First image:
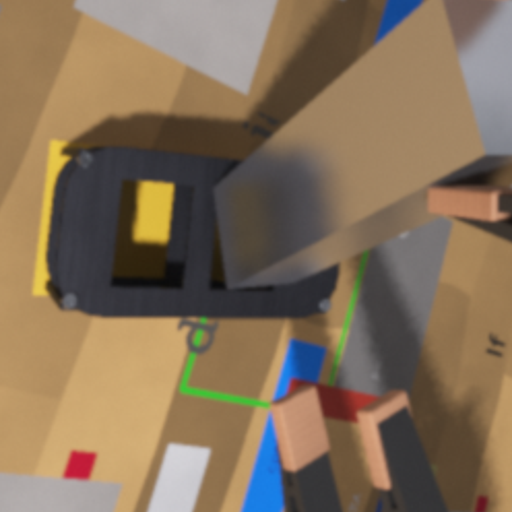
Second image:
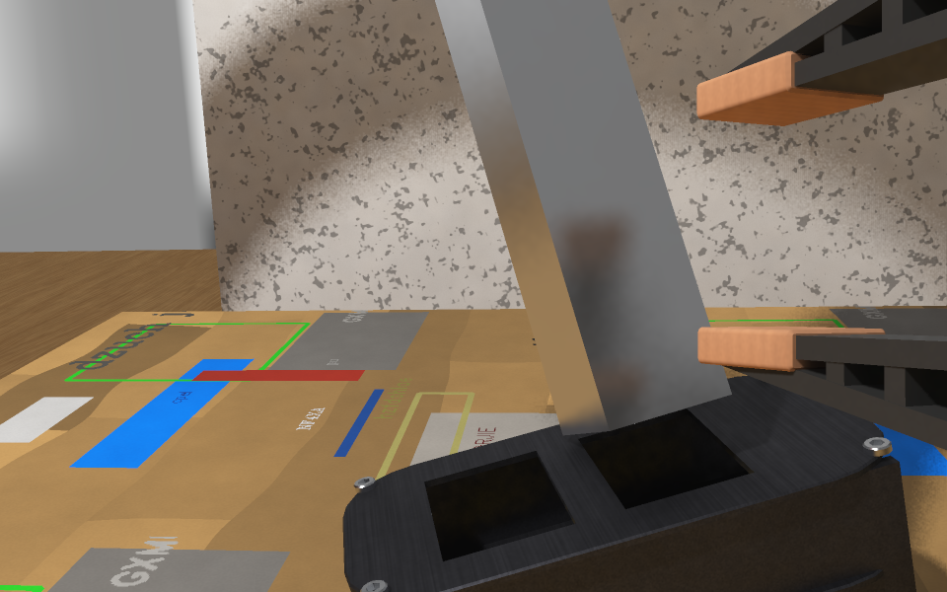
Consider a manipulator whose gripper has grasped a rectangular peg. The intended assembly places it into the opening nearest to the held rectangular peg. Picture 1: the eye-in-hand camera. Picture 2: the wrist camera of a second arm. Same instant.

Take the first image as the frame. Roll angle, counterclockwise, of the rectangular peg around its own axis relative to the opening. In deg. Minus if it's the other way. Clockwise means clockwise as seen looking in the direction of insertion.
+6
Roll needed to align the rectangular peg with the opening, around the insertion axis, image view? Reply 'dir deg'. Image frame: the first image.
cw 6
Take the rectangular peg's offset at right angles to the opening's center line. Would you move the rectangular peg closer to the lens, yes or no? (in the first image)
No
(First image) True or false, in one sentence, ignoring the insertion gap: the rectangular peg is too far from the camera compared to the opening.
False, it is not too far from the camera.
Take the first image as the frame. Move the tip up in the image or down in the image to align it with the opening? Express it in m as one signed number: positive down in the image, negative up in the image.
+0.0024
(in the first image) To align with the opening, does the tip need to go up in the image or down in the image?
Down
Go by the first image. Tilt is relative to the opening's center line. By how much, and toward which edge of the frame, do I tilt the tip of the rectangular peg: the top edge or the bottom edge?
21° toward the top edge
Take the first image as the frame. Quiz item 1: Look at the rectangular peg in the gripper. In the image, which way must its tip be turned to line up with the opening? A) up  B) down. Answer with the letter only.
A
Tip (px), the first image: (253, 235)
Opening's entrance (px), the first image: (247, 240)
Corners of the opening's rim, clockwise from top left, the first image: (219, 188), (283, 194), (273, 291), (208, 289)
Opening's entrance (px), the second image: (659, 454)
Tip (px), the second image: (641, 416)
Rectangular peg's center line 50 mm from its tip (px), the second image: (570, 184)
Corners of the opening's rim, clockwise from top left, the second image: (577, 438), (686, 408), (754, 472), (625, 509)
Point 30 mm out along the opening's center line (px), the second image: (631, 315)
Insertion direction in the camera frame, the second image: [0.23, 0.94, 0.25]
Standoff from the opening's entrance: 0.0078 m
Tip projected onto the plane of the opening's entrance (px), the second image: (648, 451)
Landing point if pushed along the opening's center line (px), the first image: (244, 233)
